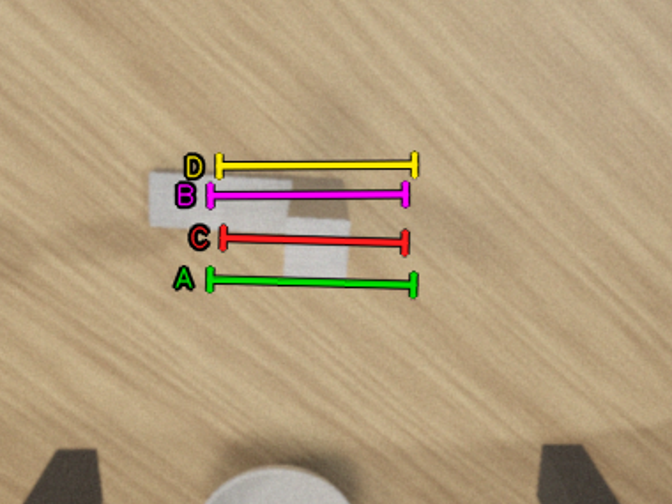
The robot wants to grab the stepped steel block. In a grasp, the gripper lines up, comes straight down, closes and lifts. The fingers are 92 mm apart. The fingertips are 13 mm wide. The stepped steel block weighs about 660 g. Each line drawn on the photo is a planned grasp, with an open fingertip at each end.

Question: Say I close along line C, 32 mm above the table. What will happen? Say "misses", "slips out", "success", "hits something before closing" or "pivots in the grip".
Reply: success
